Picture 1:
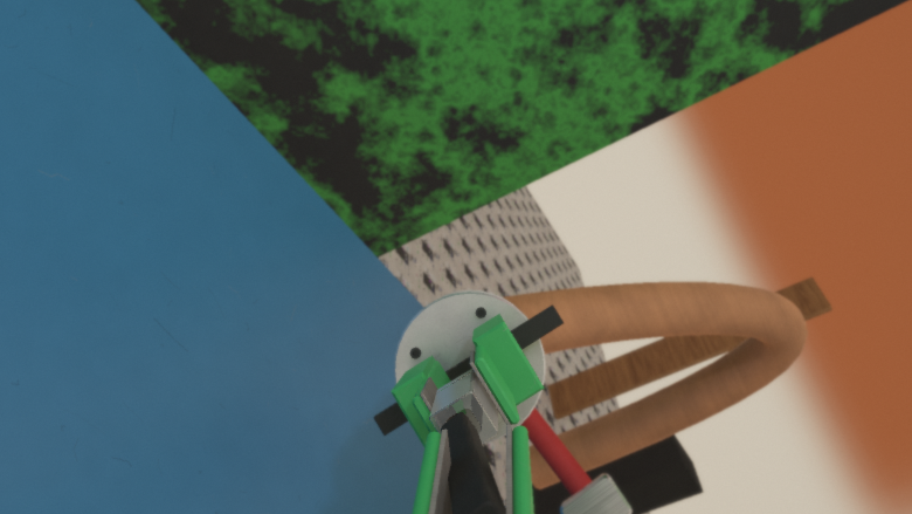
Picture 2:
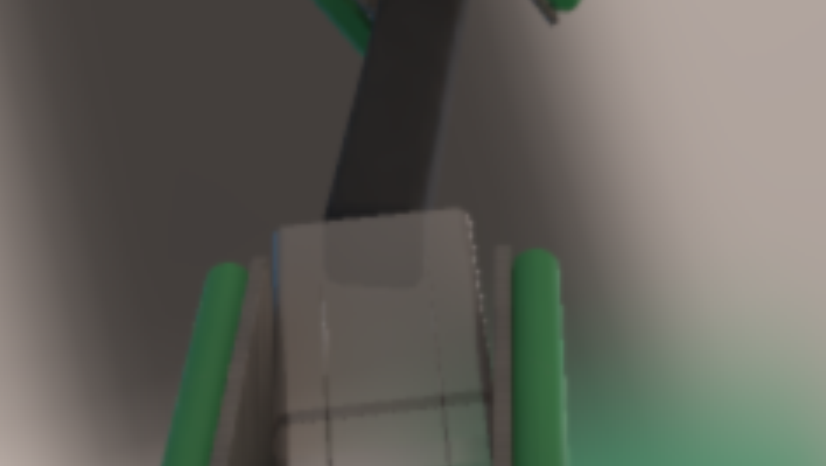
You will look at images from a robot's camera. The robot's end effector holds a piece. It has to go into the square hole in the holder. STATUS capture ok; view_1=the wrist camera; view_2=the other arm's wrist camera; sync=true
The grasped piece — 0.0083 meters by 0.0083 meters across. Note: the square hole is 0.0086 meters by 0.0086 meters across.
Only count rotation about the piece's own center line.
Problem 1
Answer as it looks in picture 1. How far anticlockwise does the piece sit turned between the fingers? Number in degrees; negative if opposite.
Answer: 32
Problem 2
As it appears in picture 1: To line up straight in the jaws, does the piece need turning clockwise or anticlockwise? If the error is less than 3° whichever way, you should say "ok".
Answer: clockwise
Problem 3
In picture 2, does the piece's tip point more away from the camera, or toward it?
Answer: toward
